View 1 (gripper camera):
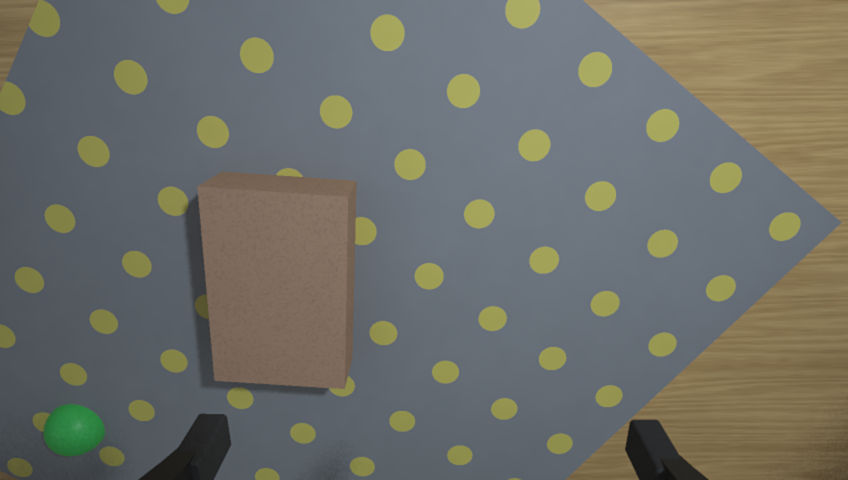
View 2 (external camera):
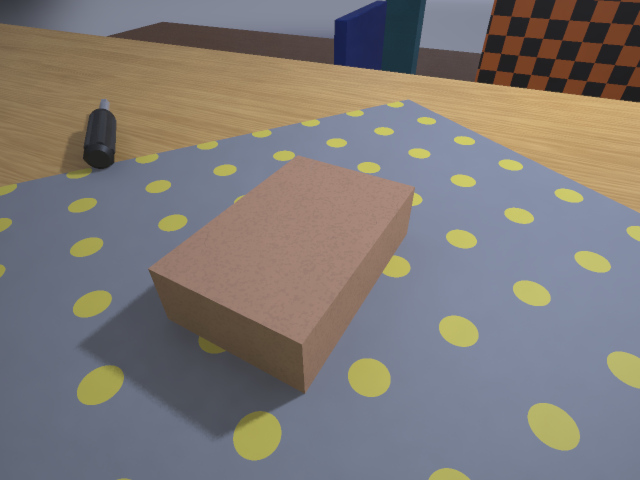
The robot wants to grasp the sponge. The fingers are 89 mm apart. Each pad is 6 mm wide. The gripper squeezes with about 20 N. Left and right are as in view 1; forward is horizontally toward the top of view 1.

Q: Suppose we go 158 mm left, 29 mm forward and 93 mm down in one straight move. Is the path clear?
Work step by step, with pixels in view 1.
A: Path of the gripper's tip: [427, 432] to [7, 191]
Height above the table: 174 mm to 81 mm
Nothing is in the way.
Answer: Yes.
